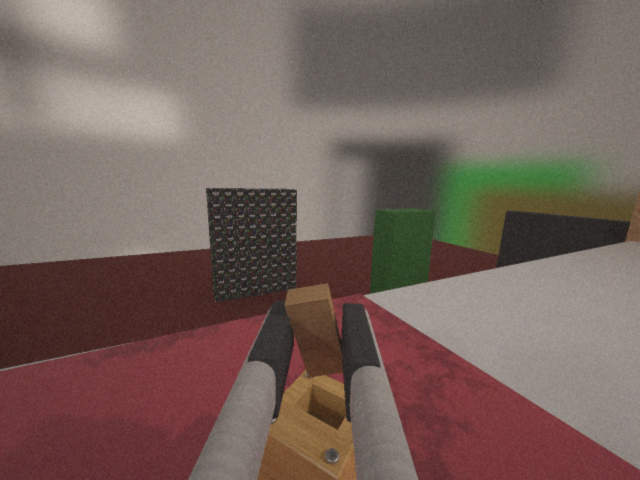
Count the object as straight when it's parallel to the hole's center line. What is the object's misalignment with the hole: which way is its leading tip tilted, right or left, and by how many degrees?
Right, 12.5 degrees
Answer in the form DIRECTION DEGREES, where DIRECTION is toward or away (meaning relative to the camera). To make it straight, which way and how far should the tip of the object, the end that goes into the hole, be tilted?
toward 13.1
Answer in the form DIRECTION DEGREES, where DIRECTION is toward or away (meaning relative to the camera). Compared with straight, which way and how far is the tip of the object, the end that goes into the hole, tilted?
away 13.1
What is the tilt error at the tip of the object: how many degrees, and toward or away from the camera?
13.1° away from the camera
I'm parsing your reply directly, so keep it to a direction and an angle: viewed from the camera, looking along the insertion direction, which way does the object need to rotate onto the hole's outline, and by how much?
clockwise 29.1°
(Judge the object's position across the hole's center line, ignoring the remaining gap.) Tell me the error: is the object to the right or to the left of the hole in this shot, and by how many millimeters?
To the right, 1.1 millimeters
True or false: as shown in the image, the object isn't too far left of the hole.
True
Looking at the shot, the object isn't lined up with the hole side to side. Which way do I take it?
Left
